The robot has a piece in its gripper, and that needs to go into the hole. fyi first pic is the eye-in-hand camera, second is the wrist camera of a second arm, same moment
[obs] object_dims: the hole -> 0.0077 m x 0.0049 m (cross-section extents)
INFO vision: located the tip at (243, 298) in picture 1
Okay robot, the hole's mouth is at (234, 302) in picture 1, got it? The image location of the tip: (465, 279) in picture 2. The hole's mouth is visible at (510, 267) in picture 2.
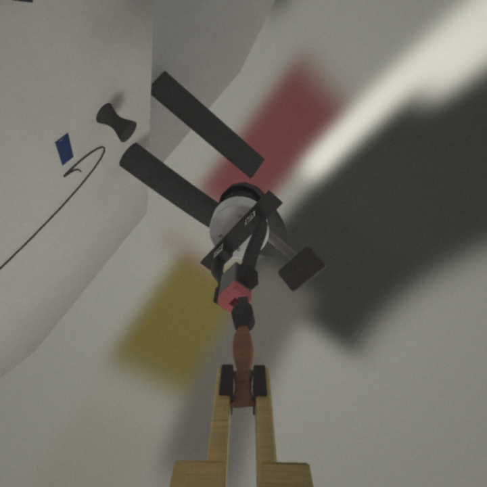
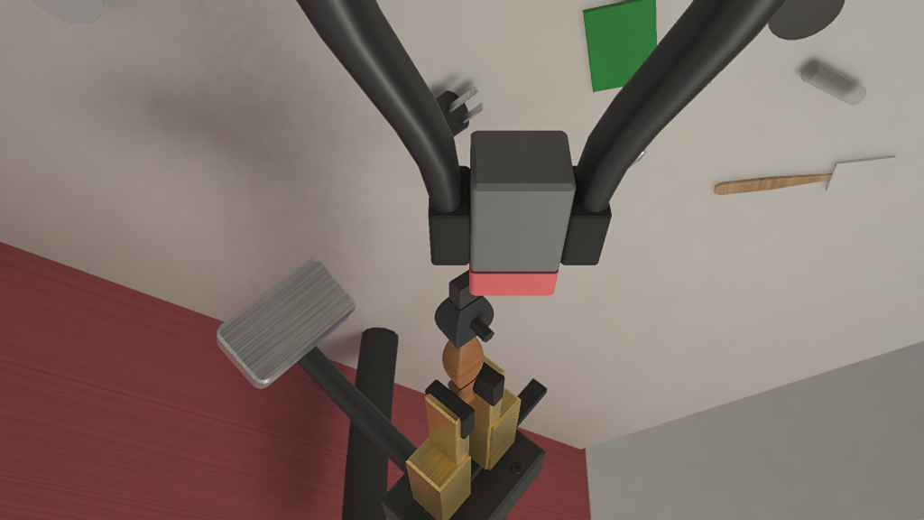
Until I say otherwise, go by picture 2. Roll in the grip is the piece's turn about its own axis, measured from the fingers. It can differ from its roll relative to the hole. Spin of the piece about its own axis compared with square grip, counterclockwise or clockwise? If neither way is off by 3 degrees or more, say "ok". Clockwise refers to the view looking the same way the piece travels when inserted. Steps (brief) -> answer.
Across its tip, its midline runs from (455, 285) to (475, 273)
Square in the fingers, that would run from (457, 287) to (473, 272)
So it's rolled about 11° counterclockwise
Final answer: Counterclockwise
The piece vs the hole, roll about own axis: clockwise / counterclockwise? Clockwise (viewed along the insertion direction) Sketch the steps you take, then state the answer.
Across its tip, its midline runs from (455, 285) to (475, 273)
Matched to the hole, that would run from (452, 279) to (478, 279)
So it's rolled about 38° clockwise
Final answer: Clockwise
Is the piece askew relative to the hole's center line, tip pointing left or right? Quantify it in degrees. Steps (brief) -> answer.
Tip at (465, 279)
50 mm back along its center line: (462, 371)
If it were straight, that would be at (464, 371)
The difference has a component of 2.1 px left
At about 3.1 px/mm, that's 2.1 / 3.1 = 0.7 mm
Its tail end leans asin(0.7 / 50) = 1° that way, so its tip points right
Final answer: Right, 1 degree
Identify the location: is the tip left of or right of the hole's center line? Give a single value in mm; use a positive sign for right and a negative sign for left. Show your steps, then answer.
Tip at (465, 279), hole at (510, 267)
Gap along the axis ≈ 6.2 mm
Pushed straight in, it lands at (465, 265)
Its miss has a component of 44.7 px left
Scale that way ≈ 4.0 px/mm
Offset = 44.7 / 4.0 = 11.2 mm
Final answer: -11.2
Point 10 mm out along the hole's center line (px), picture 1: (233, 311)
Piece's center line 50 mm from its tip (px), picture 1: (243, 361)
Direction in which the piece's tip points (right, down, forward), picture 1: [0.00, -0.45, 0.89]
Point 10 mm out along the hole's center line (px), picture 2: (507, 290)
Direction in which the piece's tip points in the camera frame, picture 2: [0.01, -0.62, -0.79]
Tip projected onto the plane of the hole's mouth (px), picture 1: (243, 293)
